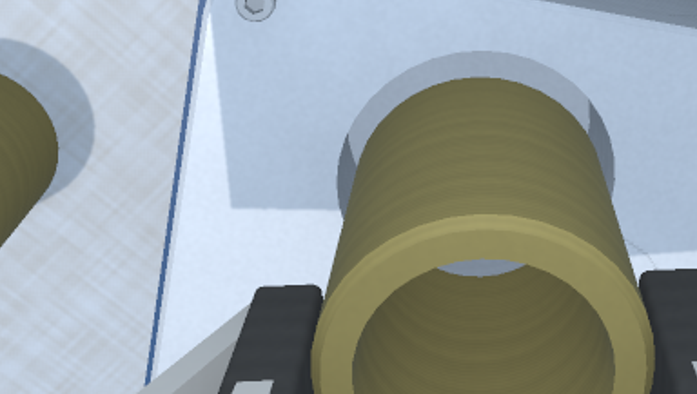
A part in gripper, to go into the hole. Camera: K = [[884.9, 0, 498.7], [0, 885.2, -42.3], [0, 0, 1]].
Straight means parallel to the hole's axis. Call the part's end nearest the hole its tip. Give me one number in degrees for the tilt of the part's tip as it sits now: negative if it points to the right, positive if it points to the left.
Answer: -3°
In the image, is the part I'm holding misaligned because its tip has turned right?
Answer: Yes
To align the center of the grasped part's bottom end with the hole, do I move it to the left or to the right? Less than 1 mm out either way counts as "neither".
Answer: neither
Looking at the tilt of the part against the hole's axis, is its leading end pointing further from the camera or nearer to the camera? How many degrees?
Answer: 1° further
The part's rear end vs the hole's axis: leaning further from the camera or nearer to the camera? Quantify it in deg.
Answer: 1° nearer
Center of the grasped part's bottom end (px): (479, 193)
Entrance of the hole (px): (477, 182)
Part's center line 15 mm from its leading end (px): (481, 270)
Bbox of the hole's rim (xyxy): [336, 51, 614, 303]
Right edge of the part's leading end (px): (602, 178)
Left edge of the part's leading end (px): (355, 208)
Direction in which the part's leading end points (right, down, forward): [-0.04, -0.24, 0.97]
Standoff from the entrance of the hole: 3 mm
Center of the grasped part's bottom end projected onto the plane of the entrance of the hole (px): (477, 182)
